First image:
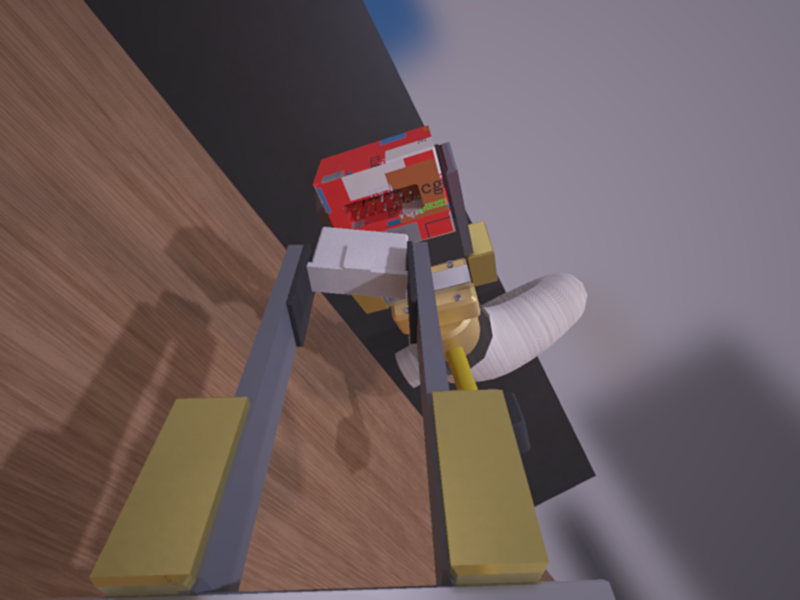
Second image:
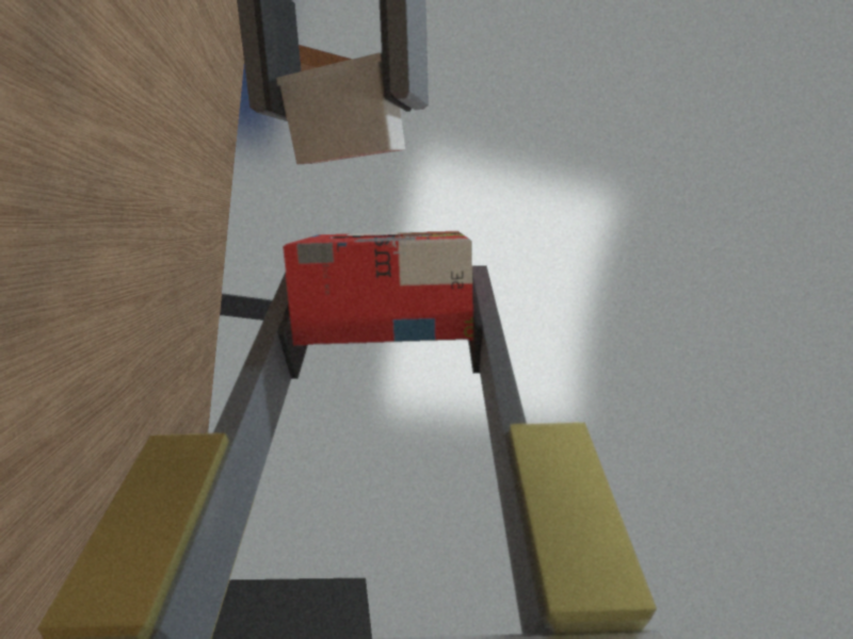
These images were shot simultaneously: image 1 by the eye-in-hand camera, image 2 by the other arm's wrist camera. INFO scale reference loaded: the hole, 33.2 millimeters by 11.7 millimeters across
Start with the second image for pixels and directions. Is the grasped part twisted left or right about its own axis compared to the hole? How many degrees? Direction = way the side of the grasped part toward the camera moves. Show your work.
Across its leading end, its midline runs from (305, 164) to (399, 150)
Matched to the hole, that would run from (297, 164) to (403, 150)
So it's rolled about 21° left
So: Left, 21°
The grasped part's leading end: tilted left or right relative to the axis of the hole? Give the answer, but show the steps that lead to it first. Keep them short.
Leading end at (350, 157)
20 mm back along its center line: (337, 83)
If it were straight, that would be at (345, 84)
The difference has a component of 7.4 px left
At about 3.53 px/mm, that's 7.4 / 3.53 = 2.1 mm
Its tail end leans asin(2.1 / 20) = 6° that way, so its leading end points right
So: Right
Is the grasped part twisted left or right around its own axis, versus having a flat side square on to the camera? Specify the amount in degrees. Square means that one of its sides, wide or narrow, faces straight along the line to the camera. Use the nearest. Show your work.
Across its leading end, its midline runs from (305, 164) to (399, 150)
Square to the camera, that would run from (295, 164) to (403, 150)
So it's rolled about 30° left
So: Left, 30°
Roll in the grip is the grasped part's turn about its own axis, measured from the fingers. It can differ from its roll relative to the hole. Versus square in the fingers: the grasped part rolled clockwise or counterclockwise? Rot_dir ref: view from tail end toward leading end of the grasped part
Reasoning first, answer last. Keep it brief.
Across its leading end, its midline runs from (305, 164) to (399, 150)
Square in the fingers, that would run from (303, 164) to (400, 150)
So it's rolled about 5° clockwise
So: Clockwise
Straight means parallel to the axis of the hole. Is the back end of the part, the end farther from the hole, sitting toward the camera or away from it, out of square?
Toward the camera
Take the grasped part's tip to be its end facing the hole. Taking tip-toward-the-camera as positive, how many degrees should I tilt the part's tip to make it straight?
4 degrees
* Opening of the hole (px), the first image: (383, 206)
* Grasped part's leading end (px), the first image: (365, 242)
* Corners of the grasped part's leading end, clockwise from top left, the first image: (322, 226), (408, 234), (405, 256), (323, 249)
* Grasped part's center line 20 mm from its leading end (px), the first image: (358, 276)
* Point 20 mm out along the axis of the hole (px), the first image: (383, 230)
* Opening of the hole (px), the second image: (380, 235)
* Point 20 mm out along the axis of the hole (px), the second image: (376, 169)
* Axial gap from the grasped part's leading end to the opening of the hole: 23.6 mm
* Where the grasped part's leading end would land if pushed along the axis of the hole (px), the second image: (355, 236)
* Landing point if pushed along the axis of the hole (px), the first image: (367, 213)
